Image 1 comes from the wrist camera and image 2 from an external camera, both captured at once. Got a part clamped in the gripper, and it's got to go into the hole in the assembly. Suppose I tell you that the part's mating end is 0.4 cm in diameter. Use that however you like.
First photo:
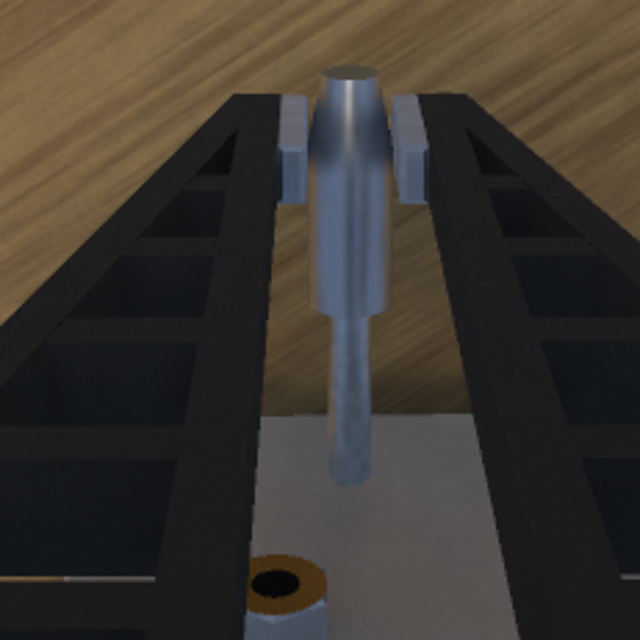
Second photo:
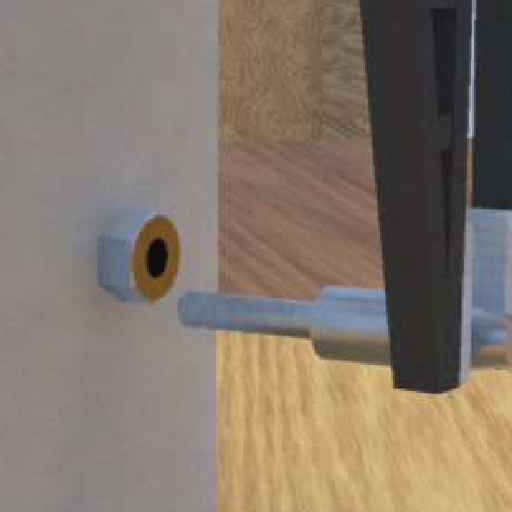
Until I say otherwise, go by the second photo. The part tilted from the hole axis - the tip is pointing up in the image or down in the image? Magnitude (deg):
1 degree down

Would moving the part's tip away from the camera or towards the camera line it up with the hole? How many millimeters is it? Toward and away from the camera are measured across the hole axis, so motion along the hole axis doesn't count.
6.1 mm away

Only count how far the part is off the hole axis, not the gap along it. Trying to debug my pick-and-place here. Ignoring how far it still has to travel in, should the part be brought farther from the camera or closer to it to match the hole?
Farther
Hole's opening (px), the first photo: [275, 583]
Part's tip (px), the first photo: [349, 479]
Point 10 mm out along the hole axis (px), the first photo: [274, 483]
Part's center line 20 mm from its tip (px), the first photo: [349, 279]
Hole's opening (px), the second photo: [156, 258]
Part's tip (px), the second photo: [184, 308]
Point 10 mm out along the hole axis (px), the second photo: [232, 266]
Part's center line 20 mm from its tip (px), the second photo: [345, 324]
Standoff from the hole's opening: 8.2 mm
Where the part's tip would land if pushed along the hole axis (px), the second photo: [121, 300]
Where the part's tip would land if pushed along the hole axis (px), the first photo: [349, 559]
